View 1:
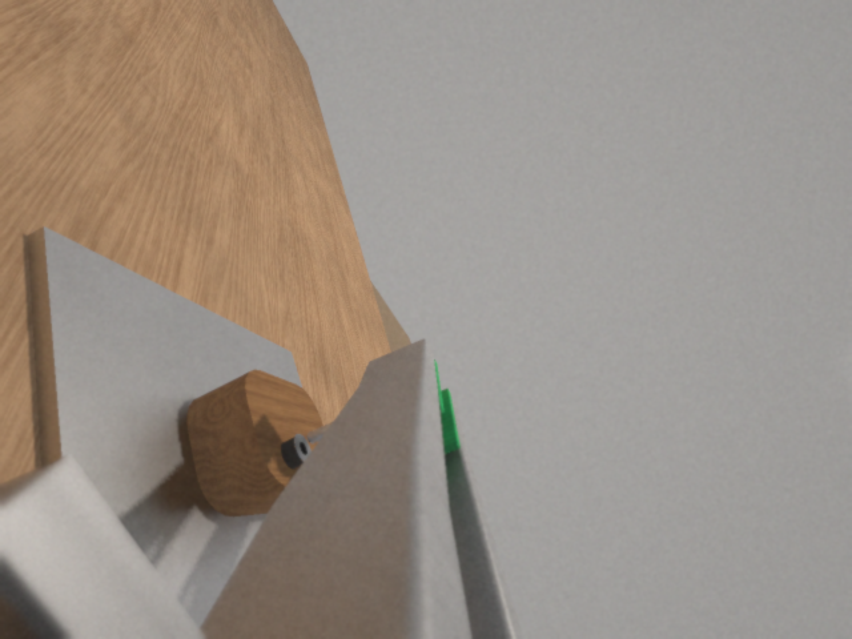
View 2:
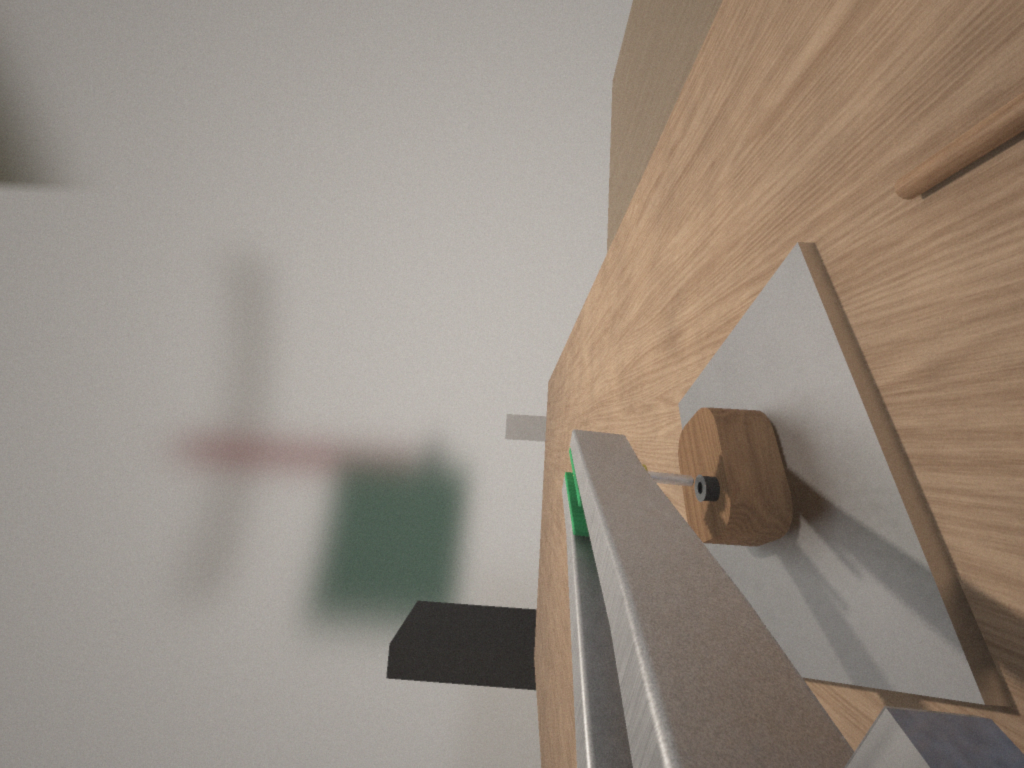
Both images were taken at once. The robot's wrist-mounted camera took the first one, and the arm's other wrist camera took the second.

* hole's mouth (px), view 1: (303, 448)
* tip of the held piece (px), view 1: (309, 438)
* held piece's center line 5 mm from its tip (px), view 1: (323, 432)
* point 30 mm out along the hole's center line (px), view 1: (389, 406)
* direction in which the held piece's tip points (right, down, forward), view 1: [-0.91, 0.40, 0.07]
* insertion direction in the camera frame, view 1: [-0.89, 0.44, 0.08]
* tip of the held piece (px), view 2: (692, 481)
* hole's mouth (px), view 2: (700, 488)
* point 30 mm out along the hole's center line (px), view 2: (616, 482)
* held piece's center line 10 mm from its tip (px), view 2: (665, 478)
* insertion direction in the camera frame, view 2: [1.00, 0.06, -0.03]
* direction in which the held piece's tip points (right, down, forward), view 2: [0.99, 0.10, -0.01]
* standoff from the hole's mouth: 1.2 mm
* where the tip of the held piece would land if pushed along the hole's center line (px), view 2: (695, 481)
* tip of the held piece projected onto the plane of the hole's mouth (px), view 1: (305, 440)
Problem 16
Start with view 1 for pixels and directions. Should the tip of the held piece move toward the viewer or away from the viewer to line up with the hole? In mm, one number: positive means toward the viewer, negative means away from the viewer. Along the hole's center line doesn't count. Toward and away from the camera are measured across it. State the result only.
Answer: 4.1
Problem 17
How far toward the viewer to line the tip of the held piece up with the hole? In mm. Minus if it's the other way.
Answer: 4.1
